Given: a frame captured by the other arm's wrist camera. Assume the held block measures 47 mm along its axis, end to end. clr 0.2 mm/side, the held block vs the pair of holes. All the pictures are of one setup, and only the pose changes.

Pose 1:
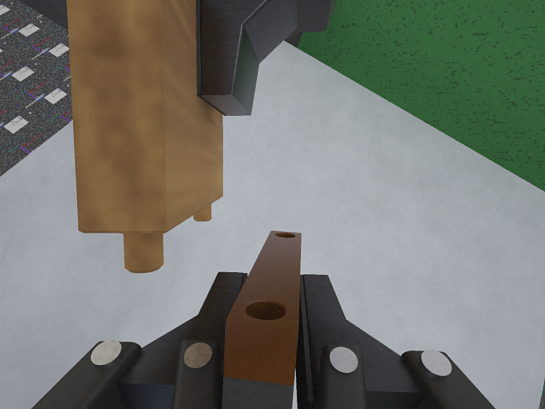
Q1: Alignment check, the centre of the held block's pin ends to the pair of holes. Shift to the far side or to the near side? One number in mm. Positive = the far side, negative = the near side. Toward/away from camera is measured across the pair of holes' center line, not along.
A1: -5.7

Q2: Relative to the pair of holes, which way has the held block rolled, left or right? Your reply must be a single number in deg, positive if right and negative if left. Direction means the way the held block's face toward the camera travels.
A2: 8

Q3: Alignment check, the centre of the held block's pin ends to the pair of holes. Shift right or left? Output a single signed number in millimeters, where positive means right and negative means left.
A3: 21.4

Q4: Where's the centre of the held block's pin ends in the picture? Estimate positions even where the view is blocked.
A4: [183, 236]

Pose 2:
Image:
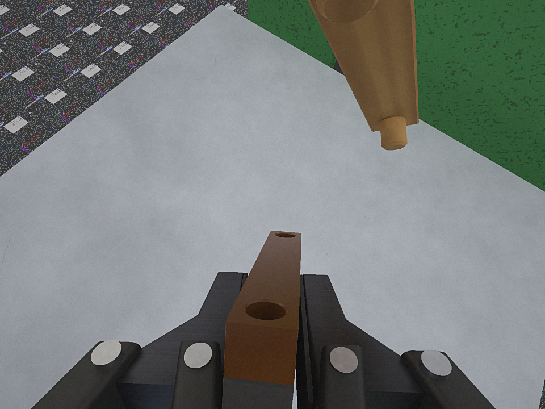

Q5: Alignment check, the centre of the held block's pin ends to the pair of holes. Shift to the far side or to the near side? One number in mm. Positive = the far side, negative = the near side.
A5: 13.6

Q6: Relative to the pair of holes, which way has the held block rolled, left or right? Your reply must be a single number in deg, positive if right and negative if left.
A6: -20

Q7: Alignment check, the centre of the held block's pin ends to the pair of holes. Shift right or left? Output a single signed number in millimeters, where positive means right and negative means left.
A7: -16.2

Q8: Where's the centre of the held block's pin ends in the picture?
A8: [381, 108]

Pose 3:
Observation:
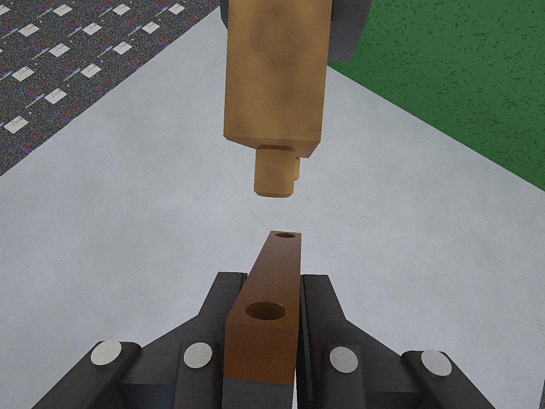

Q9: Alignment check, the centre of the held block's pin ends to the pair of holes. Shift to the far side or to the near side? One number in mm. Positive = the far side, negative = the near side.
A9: 0.0

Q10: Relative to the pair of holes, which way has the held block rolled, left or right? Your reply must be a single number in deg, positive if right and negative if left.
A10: 0

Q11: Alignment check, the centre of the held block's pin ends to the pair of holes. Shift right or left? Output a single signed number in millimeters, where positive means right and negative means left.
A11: 0.0

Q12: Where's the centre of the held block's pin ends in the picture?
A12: [284, 185]

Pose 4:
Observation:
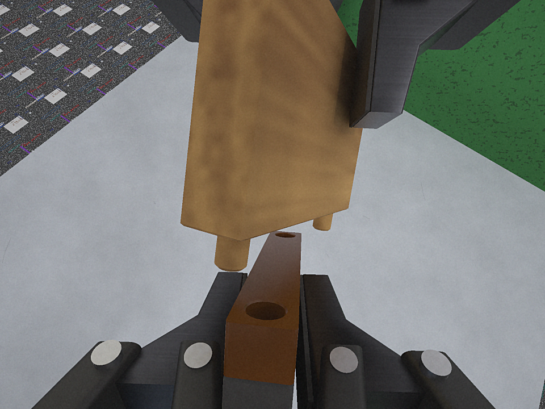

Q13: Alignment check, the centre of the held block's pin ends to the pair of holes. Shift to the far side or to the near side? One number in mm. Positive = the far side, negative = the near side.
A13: -5.2

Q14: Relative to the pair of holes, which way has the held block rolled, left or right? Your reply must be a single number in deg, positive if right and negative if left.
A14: -22

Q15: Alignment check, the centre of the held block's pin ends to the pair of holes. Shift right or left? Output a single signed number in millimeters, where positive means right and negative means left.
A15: -2.0

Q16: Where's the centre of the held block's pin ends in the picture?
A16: [288, 242]

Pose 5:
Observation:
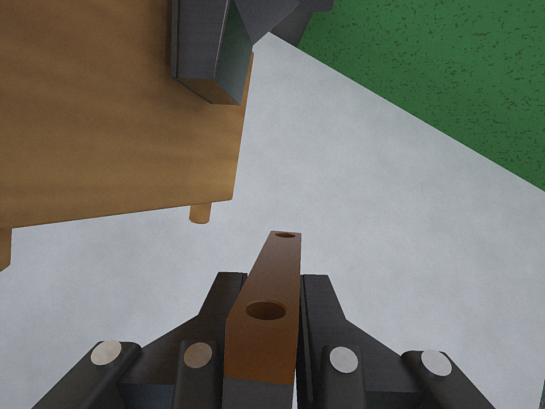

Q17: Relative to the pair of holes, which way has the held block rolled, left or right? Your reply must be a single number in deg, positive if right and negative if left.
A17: -16

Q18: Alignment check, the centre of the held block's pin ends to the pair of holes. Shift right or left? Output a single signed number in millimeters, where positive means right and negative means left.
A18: 30.9

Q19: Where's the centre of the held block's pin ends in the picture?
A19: [129, 237]

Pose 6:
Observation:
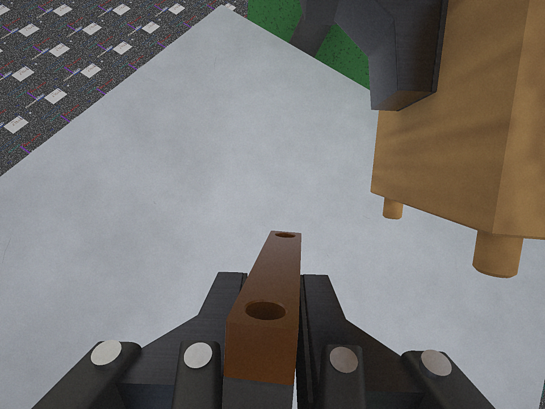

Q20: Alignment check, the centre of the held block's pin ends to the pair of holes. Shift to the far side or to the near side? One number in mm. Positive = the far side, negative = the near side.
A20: -11.0

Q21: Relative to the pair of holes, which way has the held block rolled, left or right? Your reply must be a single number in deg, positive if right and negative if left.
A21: 2

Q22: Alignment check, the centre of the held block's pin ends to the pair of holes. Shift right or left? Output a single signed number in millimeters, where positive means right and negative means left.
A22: -30.7

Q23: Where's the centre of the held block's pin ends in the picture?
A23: [425, 236]
